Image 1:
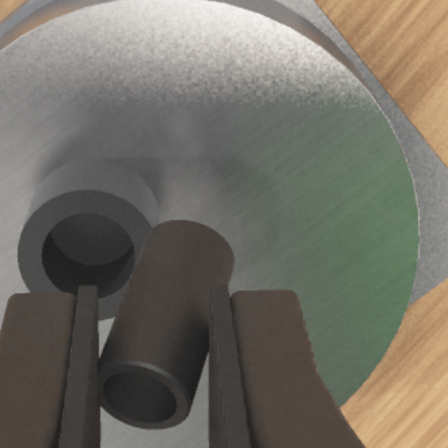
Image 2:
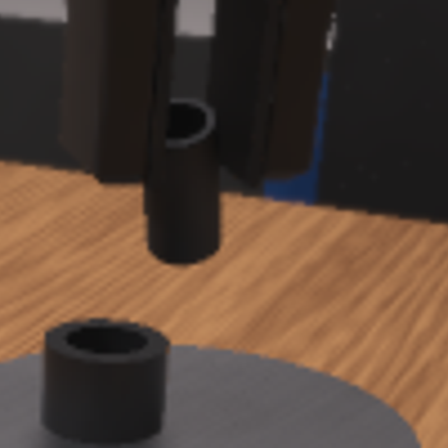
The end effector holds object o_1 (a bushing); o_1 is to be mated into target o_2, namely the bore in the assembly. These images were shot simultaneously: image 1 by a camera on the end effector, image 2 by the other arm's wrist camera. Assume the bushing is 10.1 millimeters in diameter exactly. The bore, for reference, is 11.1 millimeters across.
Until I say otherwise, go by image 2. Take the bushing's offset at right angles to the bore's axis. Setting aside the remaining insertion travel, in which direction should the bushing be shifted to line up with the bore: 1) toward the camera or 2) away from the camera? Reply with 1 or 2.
1
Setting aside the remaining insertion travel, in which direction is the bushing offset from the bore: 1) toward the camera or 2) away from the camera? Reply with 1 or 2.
2
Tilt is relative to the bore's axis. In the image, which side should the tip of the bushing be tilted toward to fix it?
Left
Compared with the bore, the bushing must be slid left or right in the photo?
Left
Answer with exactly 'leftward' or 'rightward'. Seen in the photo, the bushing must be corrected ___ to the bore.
leftward
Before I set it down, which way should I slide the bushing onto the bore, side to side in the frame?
Left
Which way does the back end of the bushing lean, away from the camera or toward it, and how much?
Toward the camera, 26 degrees.
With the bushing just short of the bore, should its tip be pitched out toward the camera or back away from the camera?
Out toward the camera
